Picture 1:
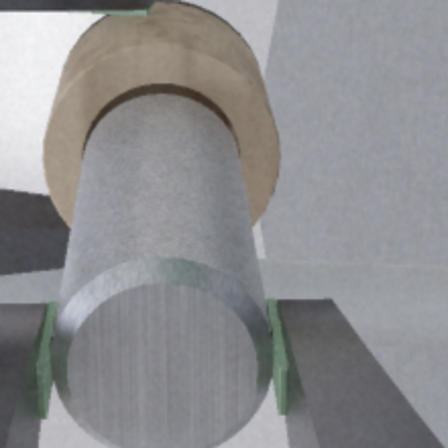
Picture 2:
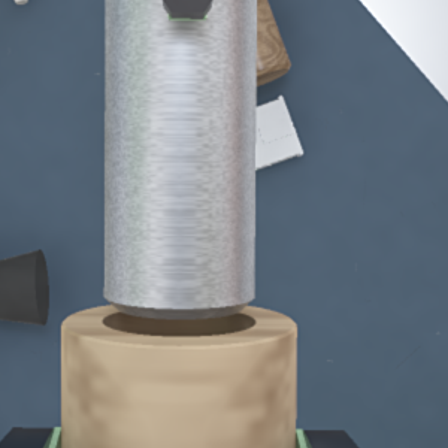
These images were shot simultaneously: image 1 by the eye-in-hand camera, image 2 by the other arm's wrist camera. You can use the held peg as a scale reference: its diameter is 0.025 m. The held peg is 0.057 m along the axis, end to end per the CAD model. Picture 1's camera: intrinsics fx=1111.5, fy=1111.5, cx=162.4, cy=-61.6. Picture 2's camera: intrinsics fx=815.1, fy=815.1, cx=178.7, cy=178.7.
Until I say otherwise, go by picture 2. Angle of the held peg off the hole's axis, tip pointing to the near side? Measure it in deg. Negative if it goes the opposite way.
0.0
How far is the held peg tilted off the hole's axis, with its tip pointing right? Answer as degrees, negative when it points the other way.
0.0
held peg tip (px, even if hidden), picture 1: (161, 163)
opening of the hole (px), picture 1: (161, 158)
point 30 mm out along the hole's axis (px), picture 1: (161, 245)
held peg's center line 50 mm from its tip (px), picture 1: (162, 334)
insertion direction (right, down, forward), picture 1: [0.00, -0.20, 0.98]
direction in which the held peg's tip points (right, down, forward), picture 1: [0.00, -0.20, 0.98]
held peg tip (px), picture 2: (179, 307)
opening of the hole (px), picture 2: (179, 320)
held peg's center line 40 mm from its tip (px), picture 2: (180, 66)
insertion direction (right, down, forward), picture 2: [-0.01, 1.00, 0.02]
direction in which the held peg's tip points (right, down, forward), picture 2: [-0.01, 1.00, 0.02]
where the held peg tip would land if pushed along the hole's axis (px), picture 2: (179, 320)
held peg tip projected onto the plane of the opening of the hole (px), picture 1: (161, 158)
